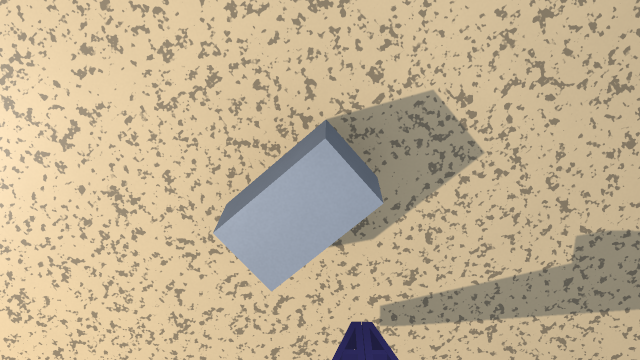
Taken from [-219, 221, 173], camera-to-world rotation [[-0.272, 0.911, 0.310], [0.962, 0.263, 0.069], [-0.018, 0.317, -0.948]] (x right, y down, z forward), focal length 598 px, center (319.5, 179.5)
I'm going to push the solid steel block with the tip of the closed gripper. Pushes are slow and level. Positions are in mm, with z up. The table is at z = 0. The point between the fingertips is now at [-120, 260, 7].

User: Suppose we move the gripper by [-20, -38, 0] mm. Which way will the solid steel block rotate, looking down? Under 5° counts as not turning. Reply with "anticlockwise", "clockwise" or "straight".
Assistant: clockwise
